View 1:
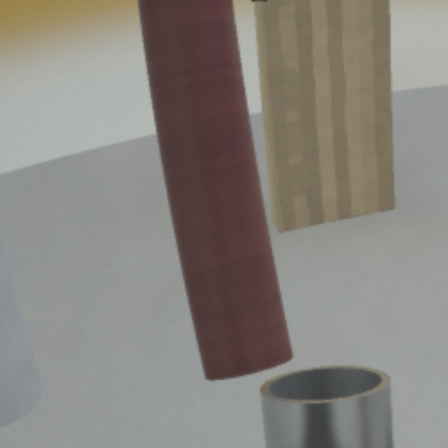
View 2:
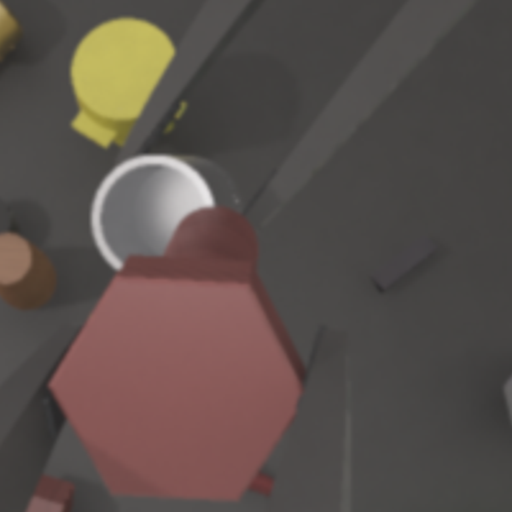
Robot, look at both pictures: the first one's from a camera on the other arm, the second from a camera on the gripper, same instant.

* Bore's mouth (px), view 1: (325, 383)
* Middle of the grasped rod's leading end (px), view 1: (249, 367)
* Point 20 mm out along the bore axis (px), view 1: (319, 282)
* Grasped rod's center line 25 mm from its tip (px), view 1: (223, 242)
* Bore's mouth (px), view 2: (152, 218)
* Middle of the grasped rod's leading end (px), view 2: (214, 249)
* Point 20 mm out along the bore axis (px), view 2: (132, 223)
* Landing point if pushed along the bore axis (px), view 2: (217, 248)
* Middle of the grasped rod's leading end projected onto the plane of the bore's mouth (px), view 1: (251, 388)
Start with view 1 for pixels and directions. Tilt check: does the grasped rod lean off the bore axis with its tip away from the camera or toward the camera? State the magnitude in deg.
Toward, 5°
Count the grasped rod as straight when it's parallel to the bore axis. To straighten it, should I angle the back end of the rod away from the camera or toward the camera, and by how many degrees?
Toward the camera, 5 degrees
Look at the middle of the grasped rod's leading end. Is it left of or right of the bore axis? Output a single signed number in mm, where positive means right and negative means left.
-14.7
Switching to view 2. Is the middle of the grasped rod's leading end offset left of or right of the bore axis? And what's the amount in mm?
Right, 13.4 mm
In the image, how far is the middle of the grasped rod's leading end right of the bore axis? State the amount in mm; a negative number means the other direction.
+13.4
